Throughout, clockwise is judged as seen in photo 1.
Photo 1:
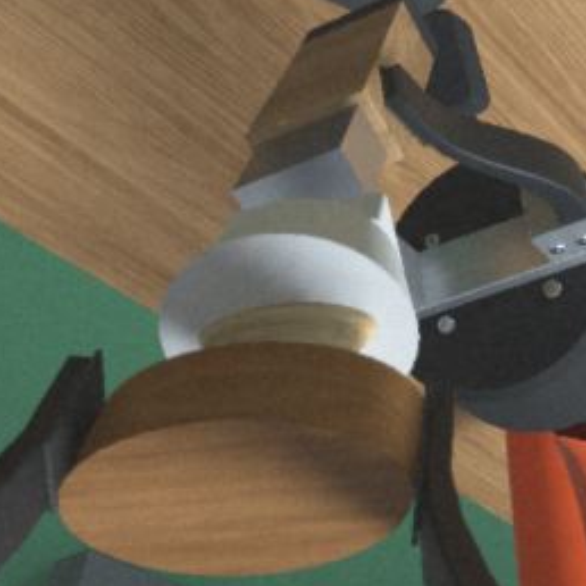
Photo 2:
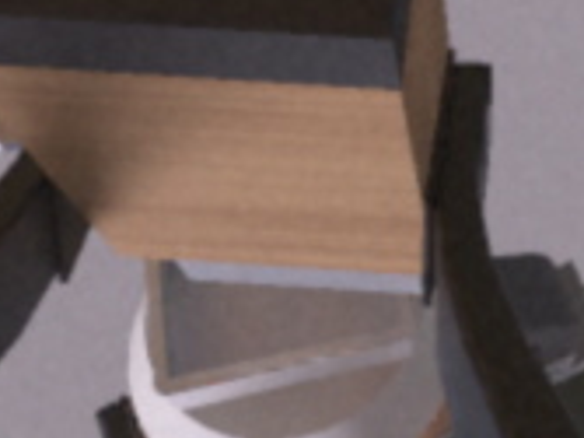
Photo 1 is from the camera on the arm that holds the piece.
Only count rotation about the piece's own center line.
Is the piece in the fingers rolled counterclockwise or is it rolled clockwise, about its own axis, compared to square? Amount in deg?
Counterclockwise, 14°
